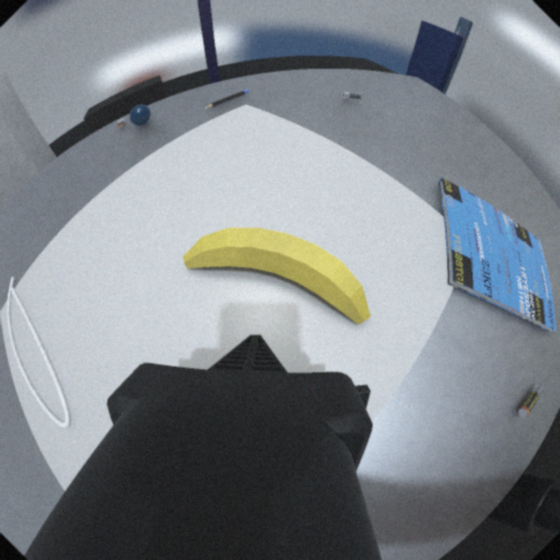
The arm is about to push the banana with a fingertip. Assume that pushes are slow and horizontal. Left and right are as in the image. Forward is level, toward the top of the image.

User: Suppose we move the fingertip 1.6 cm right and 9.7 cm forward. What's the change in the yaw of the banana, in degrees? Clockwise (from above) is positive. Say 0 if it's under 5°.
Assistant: 30

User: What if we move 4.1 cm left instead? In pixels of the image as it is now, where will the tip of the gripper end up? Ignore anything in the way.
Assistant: (197, 337)
